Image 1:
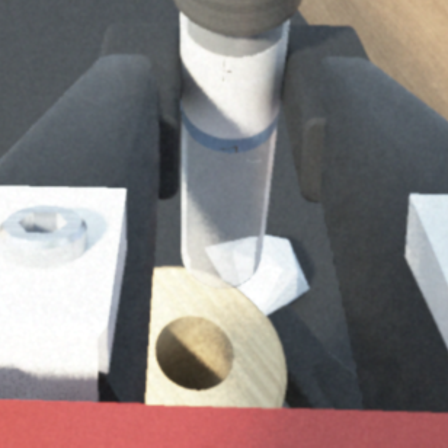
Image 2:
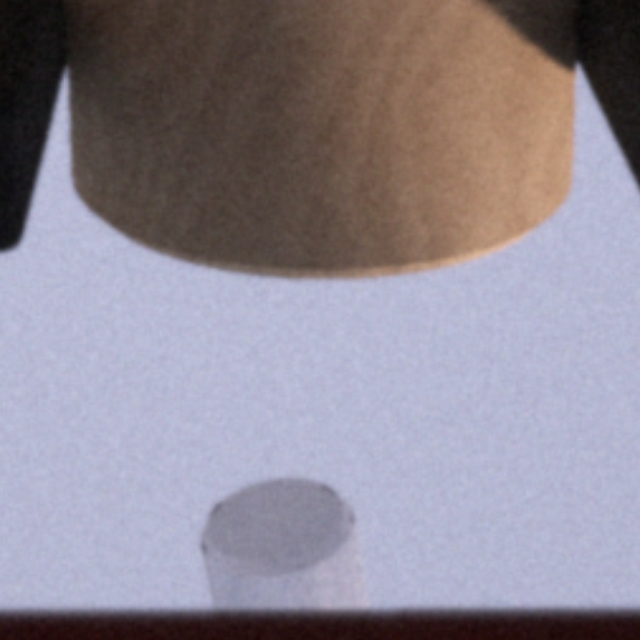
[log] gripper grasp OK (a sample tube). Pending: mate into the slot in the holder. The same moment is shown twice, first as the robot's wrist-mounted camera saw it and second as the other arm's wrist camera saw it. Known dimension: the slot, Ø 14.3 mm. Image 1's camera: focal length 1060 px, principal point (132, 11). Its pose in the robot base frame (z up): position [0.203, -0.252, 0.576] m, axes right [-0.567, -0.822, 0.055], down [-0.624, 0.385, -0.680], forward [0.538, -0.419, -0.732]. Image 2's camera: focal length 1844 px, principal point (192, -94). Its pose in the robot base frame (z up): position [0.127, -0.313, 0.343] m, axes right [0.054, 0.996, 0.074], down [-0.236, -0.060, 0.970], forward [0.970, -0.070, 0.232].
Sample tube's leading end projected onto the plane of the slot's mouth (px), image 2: (271, 176)
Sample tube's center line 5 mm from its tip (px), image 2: (284, 571)
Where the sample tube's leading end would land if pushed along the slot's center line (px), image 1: (195, 344)
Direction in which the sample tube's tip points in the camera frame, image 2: [-0.17, -0.95, -0.25]
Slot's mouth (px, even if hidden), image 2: (285, 182)
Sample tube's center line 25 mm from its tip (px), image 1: (226, 169)
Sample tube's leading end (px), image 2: (275, 518)
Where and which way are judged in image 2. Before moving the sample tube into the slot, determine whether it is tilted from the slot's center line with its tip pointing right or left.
Left
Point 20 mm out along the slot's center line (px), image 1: (211, 295)
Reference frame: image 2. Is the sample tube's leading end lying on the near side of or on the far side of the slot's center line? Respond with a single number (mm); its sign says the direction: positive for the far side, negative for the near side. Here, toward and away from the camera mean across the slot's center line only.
1.2
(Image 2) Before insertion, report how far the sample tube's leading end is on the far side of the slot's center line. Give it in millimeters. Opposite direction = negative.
1.2
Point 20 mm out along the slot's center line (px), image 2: (287, 417)
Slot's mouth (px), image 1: (194, 352)
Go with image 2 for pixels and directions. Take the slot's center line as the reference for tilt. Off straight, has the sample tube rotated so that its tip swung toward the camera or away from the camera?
Toward the camera
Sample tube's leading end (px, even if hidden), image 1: (221, 255)
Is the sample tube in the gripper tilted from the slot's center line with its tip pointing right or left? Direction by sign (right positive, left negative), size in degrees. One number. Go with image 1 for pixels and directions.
6
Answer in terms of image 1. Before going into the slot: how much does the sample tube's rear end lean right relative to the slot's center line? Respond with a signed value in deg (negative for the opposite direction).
-6
